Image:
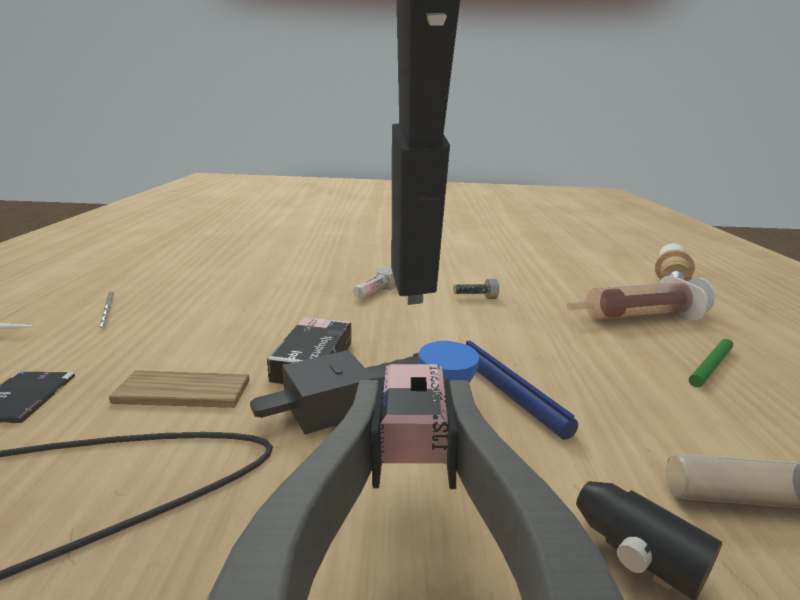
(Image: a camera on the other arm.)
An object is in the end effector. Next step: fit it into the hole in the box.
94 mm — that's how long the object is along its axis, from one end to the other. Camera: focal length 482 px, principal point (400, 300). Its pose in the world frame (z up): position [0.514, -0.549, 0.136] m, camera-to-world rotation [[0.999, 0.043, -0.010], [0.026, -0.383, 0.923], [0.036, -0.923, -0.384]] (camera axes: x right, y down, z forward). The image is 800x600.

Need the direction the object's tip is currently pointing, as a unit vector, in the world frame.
[0.01, 0.35, -0.94]
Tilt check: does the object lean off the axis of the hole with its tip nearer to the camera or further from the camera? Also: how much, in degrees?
Further, 20 deg
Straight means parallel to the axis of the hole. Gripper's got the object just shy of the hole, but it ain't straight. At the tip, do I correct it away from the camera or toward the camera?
Toward
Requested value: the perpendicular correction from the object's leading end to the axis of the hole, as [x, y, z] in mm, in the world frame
[1.9, 0.0, 0.1]
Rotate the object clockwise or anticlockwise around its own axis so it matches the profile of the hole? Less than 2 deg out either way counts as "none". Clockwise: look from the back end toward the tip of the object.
Clockwise
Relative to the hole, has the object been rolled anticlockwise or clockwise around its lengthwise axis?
Anticlockwise
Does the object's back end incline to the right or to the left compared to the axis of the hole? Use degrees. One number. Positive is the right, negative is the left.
2
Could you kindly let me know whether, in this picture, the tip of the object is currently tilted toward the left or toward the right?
The tip is tilted toward the left.
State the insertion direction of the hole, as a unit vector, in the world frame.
[0.05, 0.00, -1.00]
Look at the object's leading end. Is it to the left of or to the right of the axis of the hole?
Left
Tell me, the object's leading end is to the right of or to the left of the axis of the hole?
Left
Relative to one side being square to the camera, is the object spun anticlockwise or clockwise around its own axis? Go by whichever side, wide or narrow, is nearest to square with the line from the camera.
Anticlockwise
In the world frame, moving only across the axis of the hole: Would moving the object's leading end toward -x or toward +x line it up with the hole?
+x
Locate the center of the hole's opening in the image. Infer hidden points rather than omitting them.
(418, 383)
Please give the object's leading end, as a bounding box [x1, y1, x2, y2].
[402, 286, 423, 305]
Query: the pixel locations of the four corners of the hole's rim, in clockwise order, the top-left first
(410, 376), (426, 377), (427, 391), (410, 391)
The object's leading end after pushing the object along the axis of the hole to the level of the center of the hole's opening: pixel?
(412, 383)
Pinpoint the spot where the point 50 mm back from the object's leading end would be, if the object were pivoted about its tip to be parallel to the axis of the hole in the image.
(412, 113)
